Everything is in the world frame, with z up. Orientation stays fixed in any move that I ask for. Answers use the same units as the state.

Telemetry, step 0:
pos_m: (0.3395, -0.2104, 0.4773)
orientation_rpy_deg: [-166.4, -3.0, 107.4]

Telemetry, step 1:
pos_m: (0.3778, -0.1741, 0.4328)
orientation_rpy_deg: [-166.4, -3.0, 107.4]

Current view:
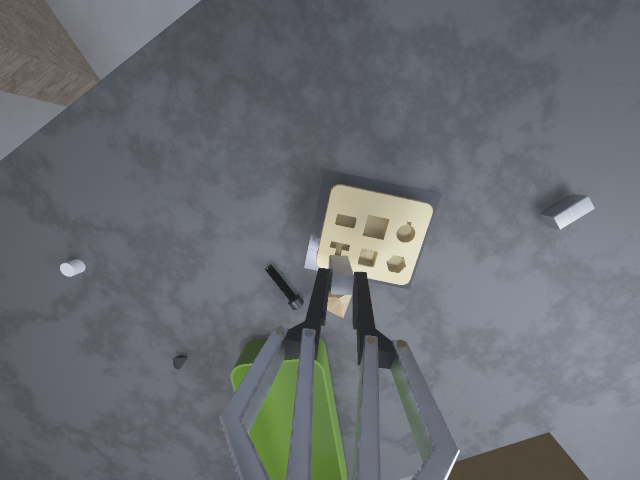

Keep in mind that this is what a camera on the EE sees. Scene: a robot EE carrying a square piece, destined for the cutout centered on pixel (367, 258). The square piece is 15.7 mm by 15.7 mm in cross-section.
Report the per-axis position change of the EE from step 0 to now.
(0.0383, 0.0363, -0.0445)
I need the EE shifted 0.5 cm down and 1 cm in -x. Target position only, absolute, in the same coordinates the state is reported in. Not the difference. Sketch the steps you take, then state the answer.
Now at (0.3778, -0.1741, 0.4328)
Move by (-0.0100, 0.0000, -0.0050)
x: 0.3778 - 0.0100 = 0.3678
y: -0.1741 + 0.0000 = -0.1741
z: 0.4328 - 0.0050 = 0.4278
Final answer: (0.3678, -0.1741, 0.4278)
